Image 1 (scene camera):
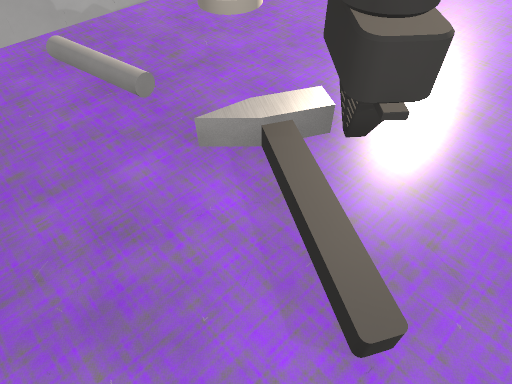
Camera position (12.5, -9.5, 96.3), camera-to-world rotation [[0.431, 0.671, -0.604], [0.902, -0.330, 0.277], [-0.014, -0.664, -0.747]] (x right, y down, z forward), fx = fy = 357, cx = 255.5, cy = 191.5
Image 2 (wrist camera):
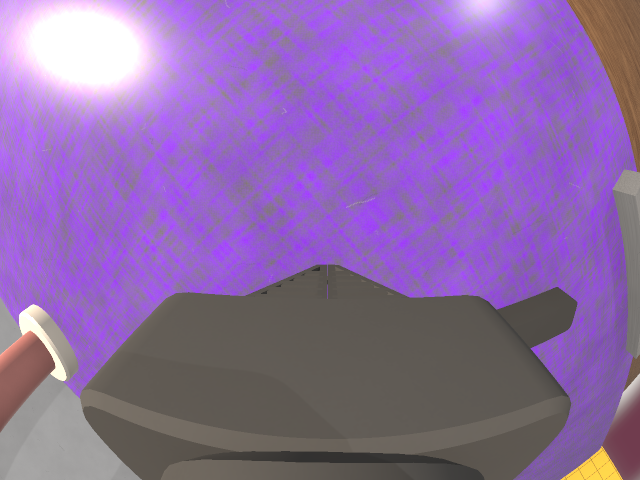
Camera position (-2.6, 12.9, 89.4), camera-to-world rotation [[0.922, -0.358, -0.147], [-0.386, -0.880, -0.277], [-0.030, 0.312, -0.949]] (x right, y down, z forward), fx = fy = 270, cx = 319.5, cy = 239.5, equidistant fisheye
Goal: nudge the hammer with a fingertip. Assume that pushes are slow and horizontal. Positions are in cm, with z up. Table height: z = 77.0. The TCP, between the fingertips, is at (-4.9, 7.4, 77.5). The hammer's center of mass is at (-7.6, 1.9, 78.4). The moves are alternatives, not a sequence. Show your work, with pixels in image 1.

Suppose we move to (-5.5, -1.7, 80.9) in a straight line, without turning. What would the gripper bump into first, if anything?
Path of the gripper's tip: (353, 132) to (248, 126)
Height above the table: 0.5 cm to 3.9 cm
After 0.7 cm, a finger hits the hammer at (335, 104).
Answer: The hammer

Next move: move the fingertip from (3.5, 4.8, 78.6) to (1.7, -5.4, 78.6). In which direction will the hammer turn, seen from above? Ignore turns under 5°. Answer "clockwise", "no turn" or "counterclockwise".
Center of mass: (279, 125)
Path: (403, 207) to (243, 245)
Looking along the push, its line passes 10.4 cm left of the center of mass.
Pushing on the left turns it clockwise.
Answer: clockwise

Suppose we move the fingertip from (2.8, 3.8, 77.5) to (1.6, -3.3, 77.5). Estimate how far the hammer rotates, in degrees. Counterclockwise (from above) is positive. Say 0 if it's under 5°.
Center of mass: (279, 125)
Path: (378, 216) to (273, 241)
Looking along the push, its line passes 9.9 cm left of the center of mass.
Pushing on the left turns it clockwise.
Answer: -29
